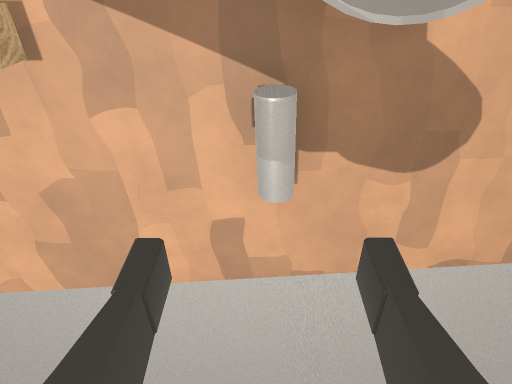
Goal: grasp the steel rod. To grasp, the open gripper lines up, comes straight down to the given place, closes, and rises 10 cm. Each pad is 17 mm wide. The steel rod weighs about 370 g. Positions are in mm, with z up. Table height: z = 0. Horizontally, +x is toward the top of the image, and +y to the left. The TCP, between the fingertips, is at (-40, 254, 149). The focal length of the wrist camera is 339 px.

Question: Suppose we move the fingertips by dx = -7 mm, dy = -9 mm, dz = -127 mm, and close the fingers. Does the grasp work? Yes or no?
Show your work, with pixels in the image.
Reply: Open fingertips: (227, 127) and (325, 126)
Their height above the table: 22 mm
Way in: clear.
The fingers overlap it by 6 mm from their tips.
They meet a corner or a slope.
That's too steep for friction to hold.
Answer: No
